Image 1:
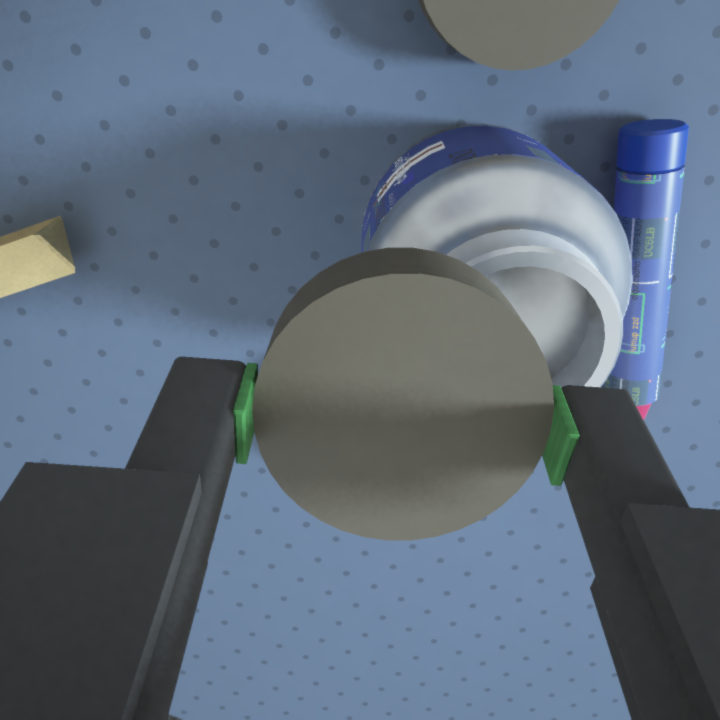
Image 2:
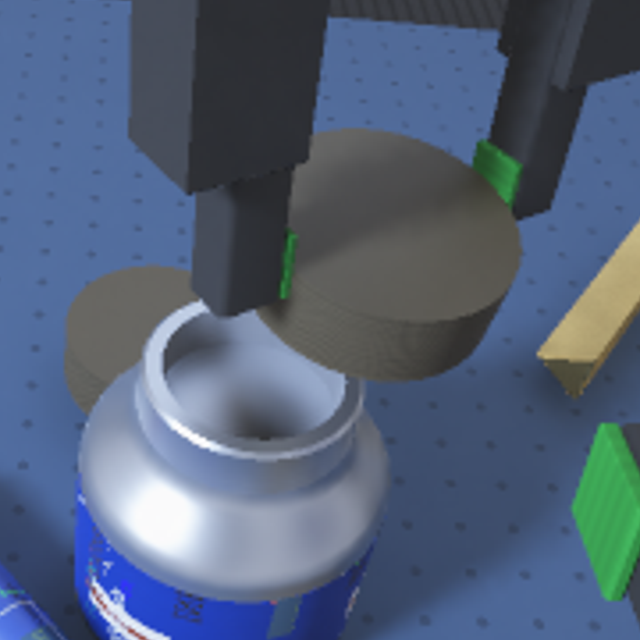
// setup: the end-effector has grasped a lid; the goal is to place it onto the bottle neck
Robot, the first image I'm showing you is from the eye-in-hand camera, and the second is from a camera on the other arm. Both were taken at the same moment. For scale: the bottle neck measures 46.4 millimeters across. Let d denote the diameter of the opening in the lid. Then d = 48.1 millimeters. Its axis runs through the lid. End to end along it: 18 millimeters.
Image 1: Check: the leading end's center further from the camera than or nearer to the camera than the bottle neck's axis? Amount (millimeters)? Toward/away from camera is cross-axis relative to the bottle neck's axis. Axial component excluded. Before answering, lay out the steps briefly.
Image 1: leading end at [397, 375], bottle neck at [516, 347]
Image 2: leading end at [365, 281], bottle neck at [254, 369]
Let g be the gap along the axis, d the offset away from image 1's camera, and s the offset to the right in image 1
s ≈ -25.6 mm
In image 1 it looks -3.9 mm out along the axis: 0.51 g + 0.85 d + 0.15 s = -3.9
In image 2 it looks 19.2 mm across the axis (right is positive): -0.88 d - 0.48 s = 19.2
Solving: g = 13.0 mm, d = -7.9 mm
=> Nearer, 7.9 mm
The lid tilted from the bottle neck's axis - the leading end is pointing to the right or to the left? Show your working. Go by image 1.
Leading end at [397, 375]
10 mm back along its center line: [400, 397]
If it were straight, that would be at [399, 402]
The difference has a component of 2.2 px to the right
At about 5.27 px/mm, that's 2.2 / 5.27 = 0.4 mm
Its tail end leans asin(0.4 / 10) = 2° that way, so its leading end points to the left
=> Left
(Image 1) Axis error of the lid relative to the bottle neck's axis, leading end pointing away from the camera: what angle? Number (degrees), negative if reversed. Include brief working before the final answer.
If it were straight, the lid would be seen about 31° from end-on
It's seen about 25° from end-on
Its tail end leans 31 - 25 = 6° nearer to the camera, so its leading end points further from the camera
=> 6
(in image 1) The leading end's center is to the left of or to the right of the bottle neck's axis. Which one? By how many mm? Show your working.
Leading end at [397, 375], bottle neck at [516, 347]
Gap along the axis ≈ 12.7 mm
Pushed straight on, it lands at [395, 346]
Its miss has a component of 117.7 px to the left
Scale that way ≈ 4.59 px/mm
Offset = 117.7 / 4.59 = 25.6 mm
=> Left, 25.6 mm
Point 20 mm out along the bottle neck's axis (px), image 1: [537, 397]
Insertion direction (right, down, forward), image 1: [0.01, -0.49, 0.87]
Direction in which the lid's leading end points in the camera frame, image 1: [0.00, -0.39, 0.92]
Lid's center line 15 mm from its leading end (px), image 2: [385, 230]
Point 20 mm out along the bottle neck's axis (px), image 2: [268, 297]
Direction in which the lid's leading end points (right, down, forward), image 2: [-0.16, 0.62, 0.77]
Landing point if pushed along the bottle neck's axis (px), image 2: [353, 325]
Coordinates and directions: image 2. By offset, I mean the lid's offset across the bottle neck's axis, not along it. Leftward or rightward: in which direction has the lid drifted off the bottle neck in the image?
Rightward
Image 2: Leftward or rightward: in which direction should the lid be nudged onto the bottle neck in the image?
Leftward
